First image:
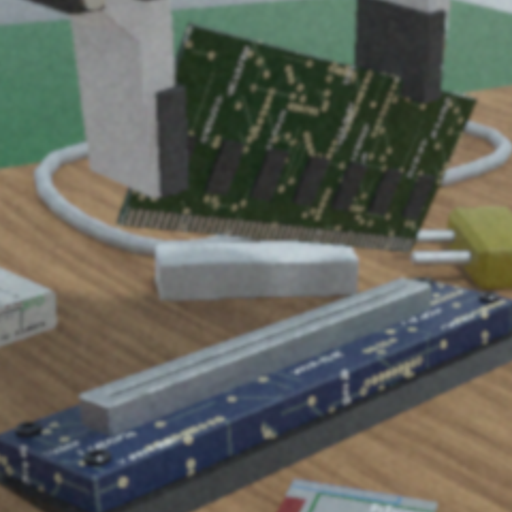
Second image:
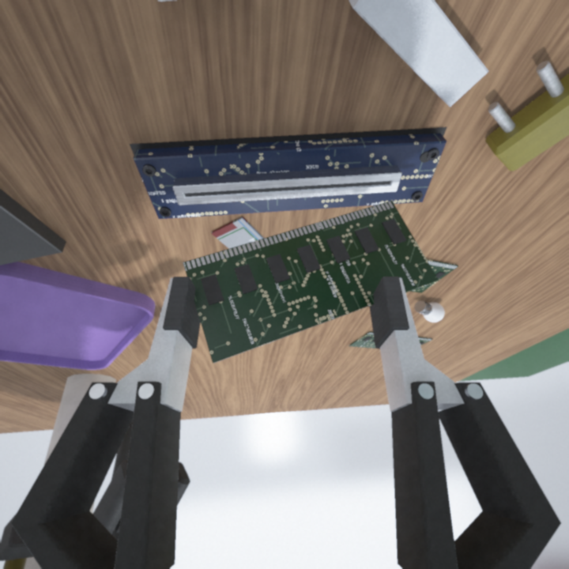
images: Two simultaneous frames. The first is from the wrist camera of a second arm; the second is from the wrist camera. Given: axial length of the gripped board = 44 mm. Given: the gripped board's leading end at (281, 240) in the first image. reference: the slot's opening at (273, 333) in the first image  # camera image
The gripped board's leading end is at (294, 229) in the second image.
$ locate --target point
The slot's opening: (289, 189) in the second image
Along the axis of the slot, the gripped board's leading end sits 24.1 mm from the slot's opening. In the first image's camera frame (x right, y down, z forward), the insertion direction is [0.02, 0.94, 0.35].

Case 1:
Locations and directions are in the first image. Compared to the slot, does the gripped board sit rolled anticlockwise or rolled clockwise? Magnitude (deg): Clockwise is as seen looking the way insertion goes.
Clockwise, 1 deg
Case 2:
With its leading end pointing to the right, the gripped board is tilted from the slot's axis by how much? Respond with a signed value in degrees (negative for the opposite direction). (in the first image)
-24
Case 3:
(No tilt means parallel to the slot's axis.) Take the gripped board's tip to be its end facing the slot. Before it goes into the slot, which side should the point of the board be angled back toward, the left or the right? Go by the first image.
It should be angled back toward the right.
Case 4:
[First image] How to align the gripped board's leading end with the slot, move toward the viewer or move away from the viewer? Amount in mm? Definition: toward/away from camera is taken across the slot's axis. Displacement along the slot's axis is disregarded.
Away, 3.2 mm
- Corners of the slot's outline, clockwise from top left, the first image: (114, 390), (397, 286), (403, 287), (120, 392)
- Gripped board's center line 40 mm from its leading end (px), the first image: (346, 80)
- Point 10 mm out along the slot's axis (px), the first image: (271, 294)
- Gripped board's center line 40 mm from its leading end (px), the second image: (330, 311)
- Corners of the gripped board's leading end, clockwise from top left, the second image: (188, 260), (387, 201), (385, 203), (189, 261)
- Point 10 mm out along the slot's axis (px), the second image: (291, 202)
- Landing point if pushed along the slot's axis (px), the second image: (289, 197)
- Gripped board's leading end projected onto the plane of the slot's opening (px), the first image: (286, 337)
